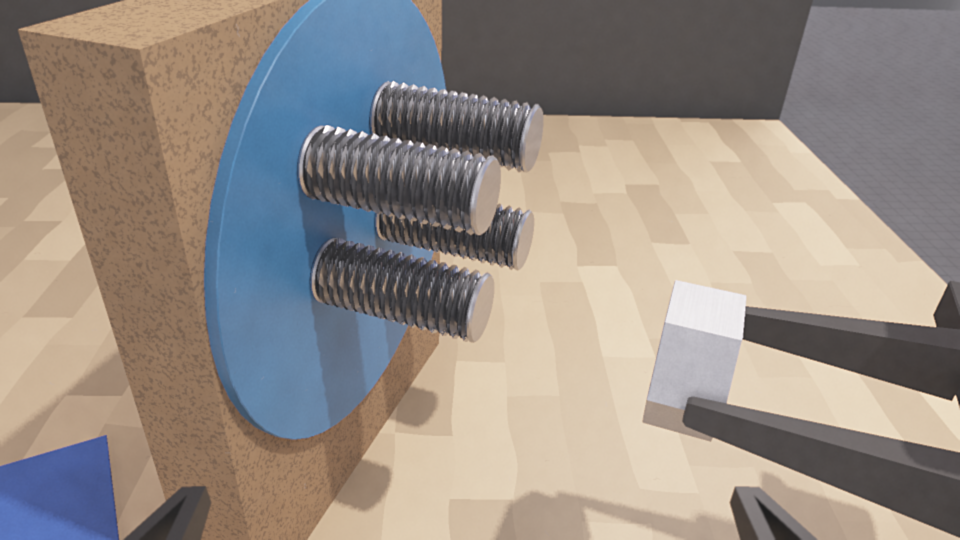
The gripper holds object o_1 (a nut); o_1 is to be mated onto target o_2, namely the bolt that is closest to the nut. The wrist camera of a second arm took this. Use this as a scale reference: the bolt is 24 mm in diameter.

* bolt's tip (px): (483, 308)
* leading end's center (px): (658, 352)
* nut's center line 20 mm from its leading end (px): (727, 369)
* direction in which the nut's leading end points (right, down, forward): [-0.93, -0.22, 0.28]

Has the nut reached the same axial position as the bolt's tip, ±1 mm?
no
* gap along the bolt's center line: 55.9 mm
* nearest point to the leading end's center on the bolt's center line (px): (658, 352)
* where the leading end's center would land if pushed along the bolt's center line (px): (483, 308)
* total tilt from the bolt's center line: 0 degrees
